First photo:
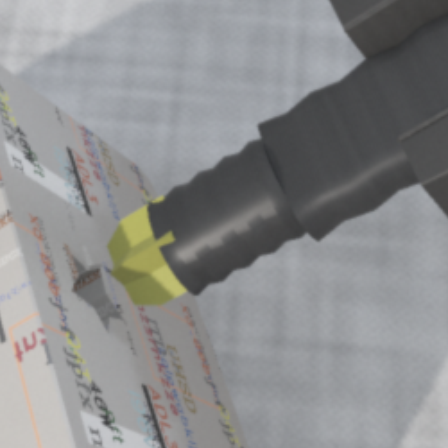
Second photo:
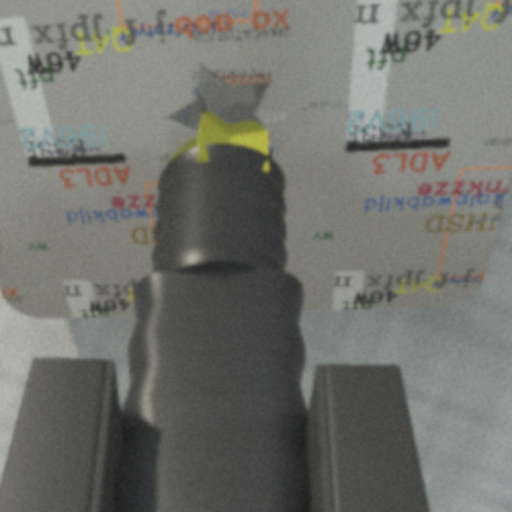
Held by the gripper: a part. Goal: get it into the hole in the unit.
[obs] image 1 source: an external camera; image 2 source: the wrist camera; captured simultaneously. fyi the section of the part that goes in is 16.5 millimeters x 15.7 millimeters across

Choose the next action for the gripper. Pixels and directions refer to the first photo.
It's lined up and straight, so push it straight in.
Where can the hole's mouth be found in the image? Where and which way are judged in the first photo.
[97, 291]
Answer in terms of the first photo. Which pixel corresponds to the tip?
[125, 275]
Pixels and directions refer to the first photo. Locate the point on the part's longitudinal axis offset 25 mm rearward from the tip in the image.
[246, 205]
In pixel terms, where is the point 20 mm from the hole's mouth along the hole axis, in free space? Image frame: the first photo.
[191, 236]
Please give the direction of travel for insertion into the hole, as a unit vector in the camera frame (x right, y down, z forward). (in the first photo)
[-0.81, 0.49, 0.33]
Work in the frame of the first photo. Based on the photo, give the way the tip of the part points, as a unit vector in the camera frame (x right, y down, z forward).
[-0.81, 0.48, 0.33]
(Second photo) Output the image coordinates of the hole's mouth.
[223, 117]
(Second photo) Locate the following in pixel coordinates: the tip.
[223, 142]
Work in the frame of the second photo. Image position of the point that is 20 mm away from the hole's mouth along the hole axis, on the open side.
[221, 203]
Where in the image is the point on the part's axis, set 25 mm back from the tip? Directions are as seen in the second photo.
[219, 256]
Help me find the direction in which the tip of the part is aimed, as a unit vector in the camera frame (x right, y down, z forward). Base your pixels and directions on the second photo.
[0.04, -0.85, 0.53]
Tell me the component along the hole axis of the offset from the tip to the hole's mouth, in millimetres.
5.9
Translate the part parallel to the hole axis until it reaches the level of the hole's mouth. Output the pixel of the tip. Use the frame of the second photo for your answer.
[223, 118]
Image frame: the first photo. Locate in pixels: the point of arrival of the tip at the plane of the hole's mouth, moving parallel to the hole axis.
[97, 291]
